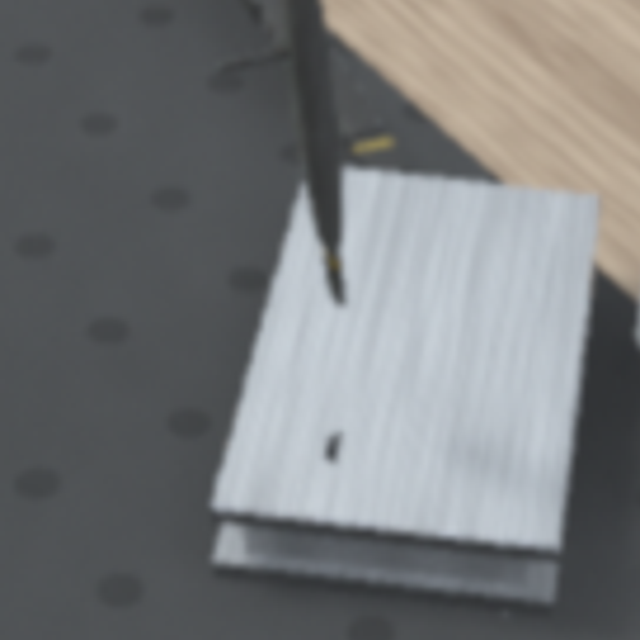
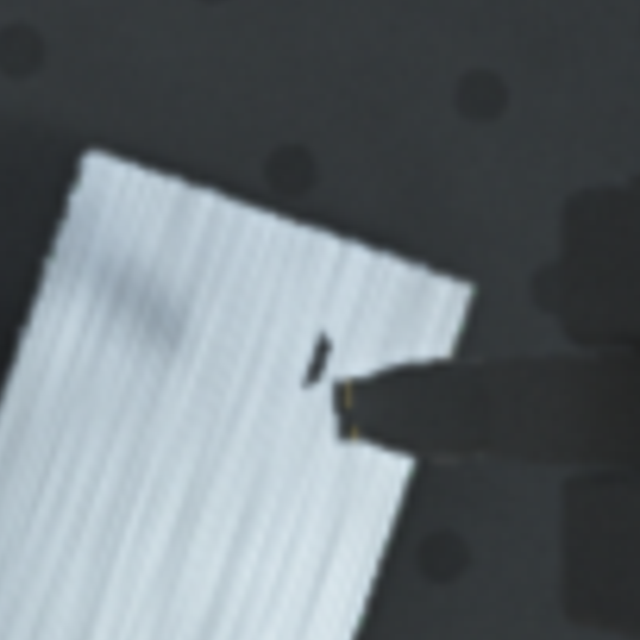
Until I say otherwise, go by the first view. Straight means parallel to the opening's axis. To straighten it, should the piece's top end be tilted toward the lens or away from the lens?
Away from the lens, 2.5 degrees.
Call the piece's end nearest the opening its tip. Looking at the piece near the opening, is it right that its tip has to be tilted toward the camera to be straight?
Yes
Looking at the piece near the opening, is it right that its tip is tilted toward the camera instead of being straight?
No
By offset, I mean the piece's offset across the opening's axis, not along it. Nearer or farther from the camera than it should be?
farther
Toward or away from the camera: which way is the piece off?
Away from the camera
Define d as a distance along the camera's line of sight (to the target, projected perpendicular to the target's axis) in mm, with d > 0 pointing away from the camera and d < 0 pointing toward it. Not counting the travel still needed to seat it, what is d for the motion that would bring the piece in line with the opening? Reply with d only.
-4.7
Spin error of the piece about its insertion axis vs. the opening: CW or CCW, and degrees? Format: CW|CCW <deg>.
CCW 23.5
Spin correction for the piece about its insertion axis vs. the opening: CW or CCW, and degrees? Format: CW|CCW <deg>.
CW 23.5
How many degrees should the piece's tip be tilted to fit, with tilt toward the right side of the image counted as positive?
-5.6°
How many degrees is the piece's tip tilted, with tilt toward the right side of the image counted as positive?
5.6°
